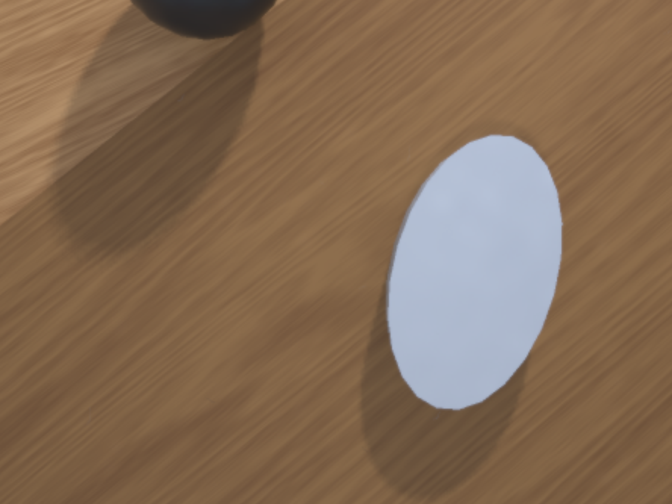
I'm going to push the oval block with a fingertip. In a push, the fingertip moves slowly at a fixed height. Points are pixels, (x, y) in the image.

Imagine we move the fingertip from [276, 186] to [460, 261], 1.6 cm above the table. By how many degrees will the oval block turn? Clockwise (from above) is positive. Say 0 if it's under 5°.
0
